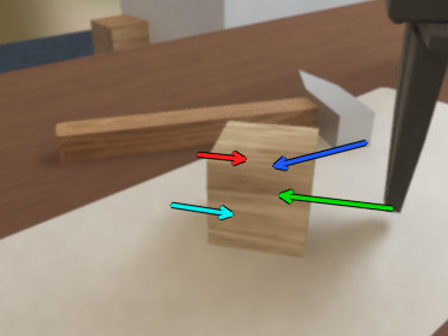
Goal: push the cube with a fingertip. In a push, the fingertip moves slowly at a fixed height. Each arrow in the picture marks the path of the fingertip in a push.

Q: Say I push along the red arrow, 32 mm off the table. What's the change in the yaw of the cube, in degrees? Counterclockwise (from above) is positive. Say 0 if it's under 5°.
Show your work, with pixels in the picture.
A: The push goes from (198, 154) to (243, 159).
In the picture, it goes mostly right.
The center of mass is at (263, 185). Projected to the push's height, it's at (264, 178).
The push's line passes above the center of mass.
Pushing right, above the center of mass, turns it clockwise.
Answer: -11
